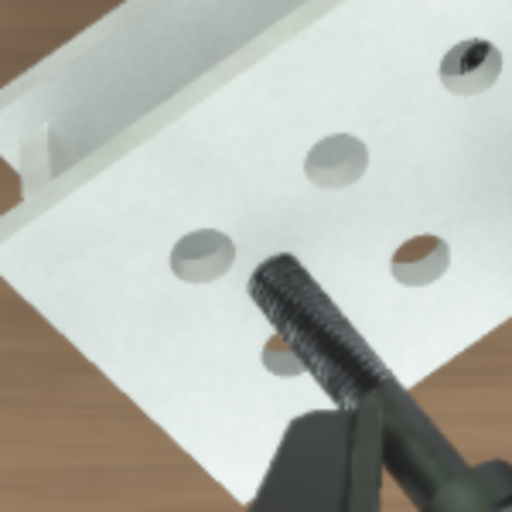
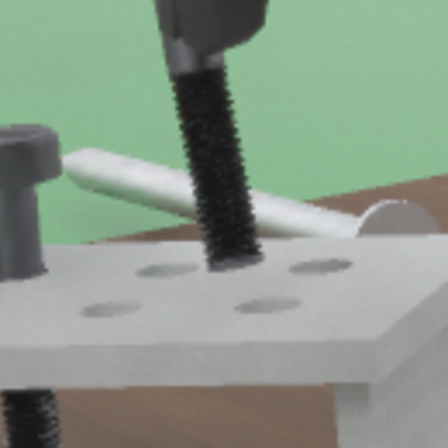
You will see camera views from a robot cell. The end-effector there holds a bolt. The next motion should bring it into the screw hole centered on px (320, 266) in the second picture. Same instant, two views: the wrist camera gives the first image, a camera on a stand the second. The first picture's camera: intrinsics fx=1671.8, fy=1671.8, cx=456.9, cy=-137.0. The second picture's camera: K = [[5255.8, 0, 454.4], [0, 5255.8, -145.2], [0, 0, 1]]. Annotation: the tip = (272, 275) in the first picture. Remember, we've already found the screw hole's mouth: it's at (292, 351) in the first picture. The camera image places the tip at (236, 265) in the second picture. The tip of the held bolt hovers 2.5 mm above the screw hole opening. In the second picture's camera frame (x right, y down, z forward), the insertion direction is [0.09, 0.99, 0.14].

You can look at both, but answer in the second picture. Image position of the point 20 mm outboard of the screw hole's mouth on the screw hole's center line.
(297, 29)
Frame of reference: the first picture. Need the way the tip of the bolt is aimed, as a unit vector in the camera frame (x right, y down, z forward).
[-0.58, -0.45, 0.68]
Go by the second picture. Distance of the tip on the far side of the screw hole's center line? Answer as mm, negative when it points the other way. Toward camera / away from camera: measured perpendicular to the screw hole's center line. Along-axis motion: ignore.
-8
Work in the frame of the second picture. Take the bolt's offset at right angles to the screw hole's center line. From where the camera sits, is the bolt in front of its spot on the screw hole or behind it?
in front
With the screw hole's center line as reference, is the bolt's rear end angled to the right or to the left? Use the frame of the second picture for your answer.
Left
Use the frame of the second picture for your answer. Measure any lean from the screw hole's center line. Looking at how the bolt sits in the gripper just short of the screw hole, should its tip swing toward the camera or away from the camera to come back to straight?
Its tip should swing 20° away from the camera.
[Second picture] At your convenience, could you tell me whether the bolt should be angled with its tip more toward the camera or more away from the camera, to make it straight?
Away
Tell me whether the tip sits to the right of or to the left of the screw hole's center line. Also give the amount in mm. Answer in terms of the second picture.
Left, 7 mm
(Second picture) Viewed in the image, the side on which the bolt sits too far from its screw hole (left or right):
Left
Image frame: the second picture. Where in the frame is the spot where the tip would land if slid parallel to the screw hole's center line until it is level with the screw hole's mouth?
(239, 295)
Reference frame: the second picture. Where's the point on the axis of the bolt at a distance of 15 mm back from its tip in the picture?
(200, 87)
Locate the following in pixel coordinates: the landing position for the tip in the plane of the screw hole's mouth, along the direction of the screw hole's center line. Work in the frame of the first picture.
(266, 258)
